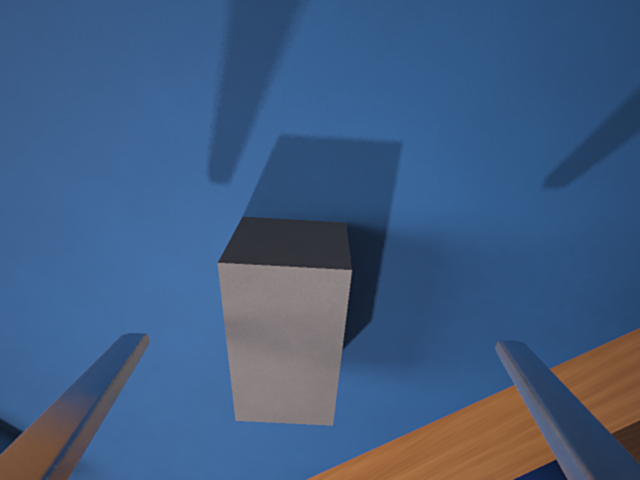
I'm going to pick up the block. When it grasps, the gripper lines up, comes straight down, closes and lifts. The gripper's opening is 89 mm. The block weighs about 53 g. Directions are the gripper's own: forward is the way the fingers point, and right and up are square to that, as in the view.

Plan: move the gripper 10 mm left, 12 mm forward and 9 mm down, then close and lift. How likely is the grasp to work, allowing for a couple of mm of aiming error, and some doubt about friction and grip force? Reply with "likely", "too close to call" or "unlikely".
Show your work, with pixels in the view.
Open fingertips: (142, 329) and (436, 334)
Their height above the table: 22 mm
Way in: clear.
The fingers overlap it by 5 mm from their tips.
Width at the pads: 33 mm
Once gripped, the pads press on it head-on.
Weight: about 53 g
Center of mass: (289, 324), 5 mm horizontally from the middle of where it's gripped
The pads can hold that.
Answer: likely
